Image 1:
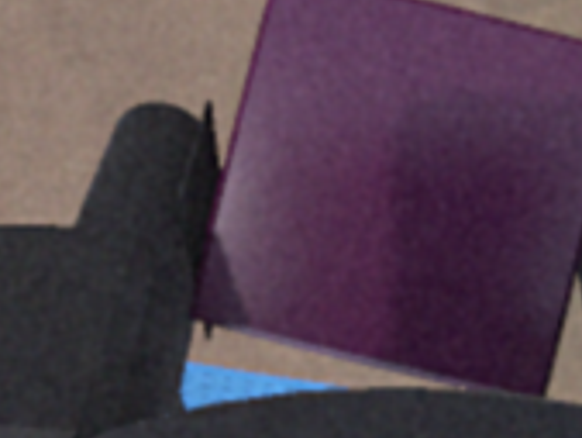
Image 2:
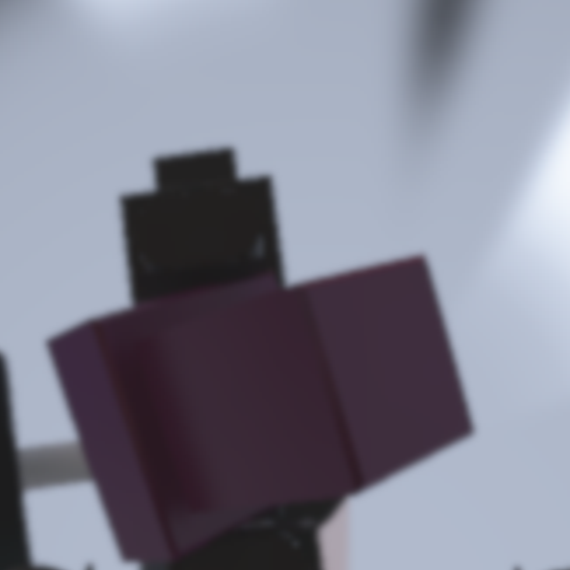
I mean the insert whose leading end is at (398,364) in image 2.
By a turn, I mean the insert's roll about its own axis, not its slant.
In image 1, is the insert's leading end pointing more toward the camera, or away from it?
away

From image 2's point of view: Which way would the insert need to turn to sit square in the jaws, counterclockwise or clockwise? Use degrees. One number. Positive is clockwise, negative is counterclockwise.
13
